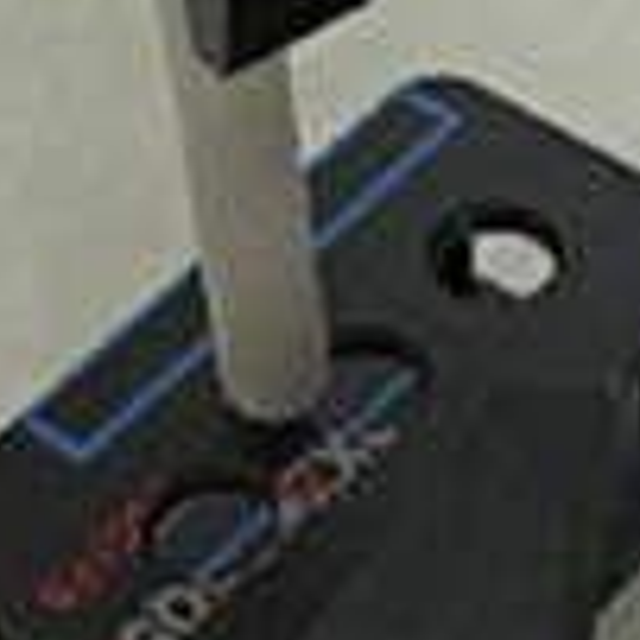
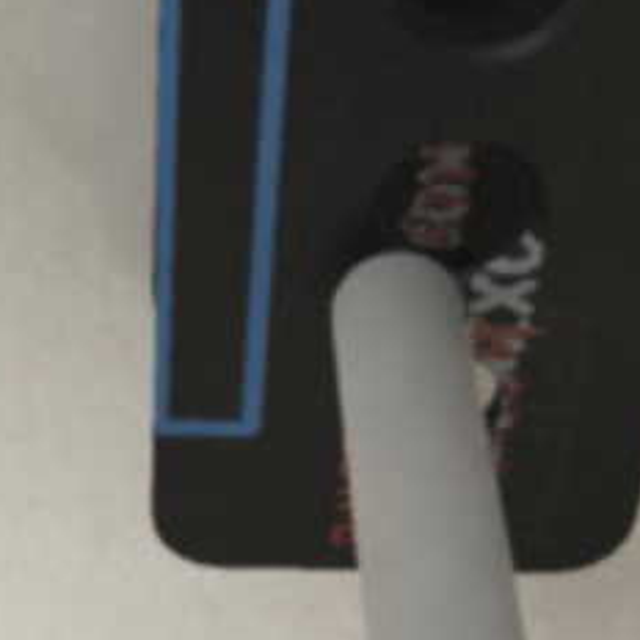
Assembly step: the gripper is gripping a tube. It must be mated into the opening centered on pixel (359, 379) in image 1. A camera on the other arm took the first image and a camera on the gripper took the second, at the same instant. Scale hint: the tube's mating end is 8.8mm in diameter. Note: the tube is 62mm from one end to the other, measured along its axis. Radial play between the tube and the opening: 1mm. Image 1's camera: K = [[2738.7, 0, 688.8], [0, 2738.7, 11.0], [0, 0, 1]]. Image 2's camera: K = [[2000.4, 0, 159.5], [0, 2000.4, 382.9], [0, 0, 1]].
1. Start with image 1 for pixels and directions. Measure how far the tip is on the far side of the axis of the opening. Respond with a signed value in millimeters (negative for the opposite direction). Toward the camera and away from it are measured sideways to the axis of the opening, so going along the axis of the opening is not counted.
-1

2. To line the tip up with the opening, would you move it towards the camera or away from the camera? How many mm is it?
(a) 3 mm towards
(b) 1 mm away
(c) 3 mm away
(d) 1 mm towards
b

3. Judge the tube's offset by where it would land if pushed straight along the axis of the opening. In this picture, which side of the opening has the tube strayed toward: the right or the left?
It has strayed toward the left.

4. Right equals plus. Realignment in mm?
7 mm
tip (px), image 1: [277, 382]
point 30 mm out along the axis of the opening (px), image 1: [328, 126]
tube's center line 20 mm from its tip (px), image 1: [251, 217]
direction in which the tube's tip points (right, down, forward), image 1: [0.00, 0.73, 0.68]
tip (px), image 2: [395, 299]
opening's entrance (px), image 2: [458, 214]
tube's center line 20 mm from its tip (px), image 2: [425, 501]
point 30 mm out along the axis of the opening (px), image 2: [519, 524]
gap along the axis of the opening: 2 mm
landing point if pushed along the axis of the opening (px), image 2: [392, 279]
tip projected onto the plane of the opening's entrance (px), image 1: [279, 400]

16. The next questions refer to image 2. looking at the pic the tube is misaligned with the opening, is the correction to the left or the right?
to the right
